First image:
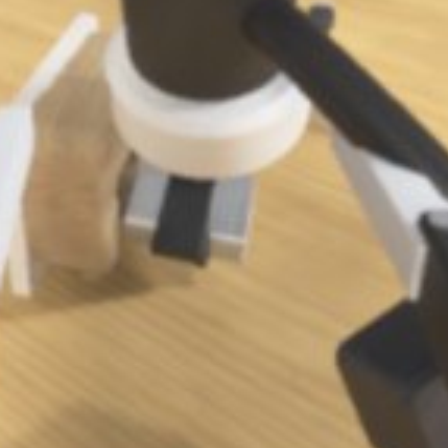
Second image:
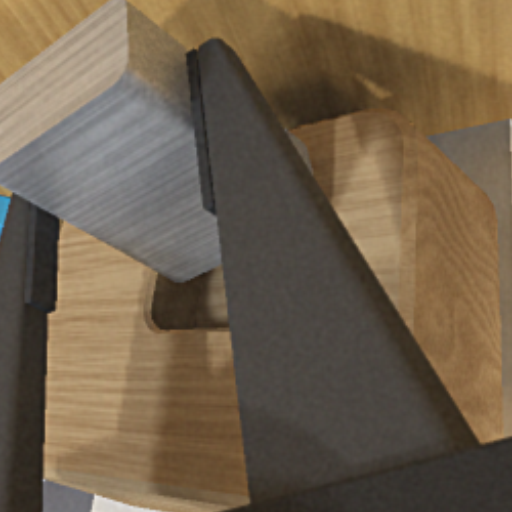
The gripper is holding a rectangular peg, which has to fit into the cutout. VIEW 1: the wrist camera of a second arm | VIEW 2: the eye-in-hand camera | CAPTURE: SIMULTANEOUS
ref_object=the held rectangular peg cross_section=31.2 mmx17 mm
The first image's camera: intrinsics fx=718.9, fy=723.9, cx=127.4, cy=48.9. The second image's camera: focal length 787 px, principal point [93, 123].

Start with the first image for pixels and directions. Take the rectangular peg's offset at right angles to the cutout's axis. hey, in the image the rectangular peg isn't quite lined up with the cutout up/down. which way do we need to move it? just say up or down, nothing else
up
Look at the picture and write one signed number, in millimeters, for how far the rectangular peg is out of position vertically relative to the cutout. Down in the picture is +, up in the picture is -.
+9 mm
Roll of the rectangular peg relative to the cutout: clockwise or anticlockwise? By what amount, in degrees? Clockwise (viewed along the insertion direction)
18° anticlockwise
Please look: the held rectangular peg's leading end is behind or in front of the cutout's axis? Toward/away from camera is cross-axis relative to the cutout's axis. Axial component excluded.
behind
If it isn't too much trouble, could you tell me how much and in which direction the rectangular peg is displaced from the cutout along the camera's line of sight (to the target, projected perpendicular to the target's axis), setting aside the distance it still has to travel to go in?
3 mm away from the camera
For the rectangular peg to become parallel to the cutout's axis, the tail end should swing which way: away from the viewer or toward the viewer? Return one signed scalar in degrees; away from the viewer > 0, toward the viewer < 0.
0
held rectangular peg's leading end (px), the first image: [136, 198]
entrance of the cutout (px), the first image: [130, 174]
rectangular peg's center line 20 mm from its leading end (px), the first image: [186, 207]
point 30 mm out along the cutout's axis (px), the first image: [205, 187]
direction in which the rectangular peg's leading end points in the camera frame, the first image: [-0.96, -0.12, 0.24]
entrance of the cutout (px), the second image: [225, 268]
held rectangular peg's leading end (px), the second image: [235, 212]
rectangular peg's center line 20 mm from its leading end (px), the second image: [158, 161]
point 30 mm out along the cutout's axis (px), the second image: [104, 196]
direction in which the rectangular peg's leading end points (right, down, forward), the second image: [0.71, 0.47, 0.53]
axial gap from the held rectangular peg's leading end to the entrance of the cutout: 4 mm
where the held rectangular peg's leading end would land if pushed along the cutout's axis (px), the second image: [248, 220]
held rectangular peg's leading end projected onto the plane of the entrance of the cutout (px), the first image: [127, 196]
